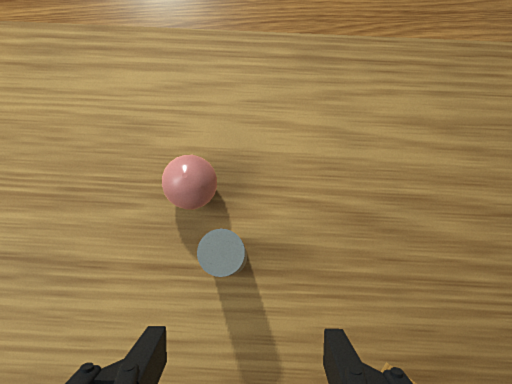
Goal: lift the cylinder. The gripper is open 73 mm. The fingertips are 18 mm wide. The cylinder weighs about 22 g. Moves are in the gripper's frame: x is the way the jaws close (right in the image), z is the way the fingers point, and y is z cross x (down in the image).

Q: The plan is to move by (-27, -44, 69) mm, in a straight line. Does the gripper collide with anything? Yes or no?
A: No

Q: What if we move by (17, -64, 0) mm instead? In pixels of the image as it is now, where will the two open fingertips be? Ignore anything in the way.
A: (201, 209) and (367, 211)

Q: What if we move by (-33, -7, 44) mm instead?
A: (128, 291) and (254, 293)

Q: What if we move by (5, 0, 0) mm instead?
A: (177, 344) and (334, 347)

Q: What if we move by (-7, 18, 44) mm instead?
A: (172, 331) and (297, 333)
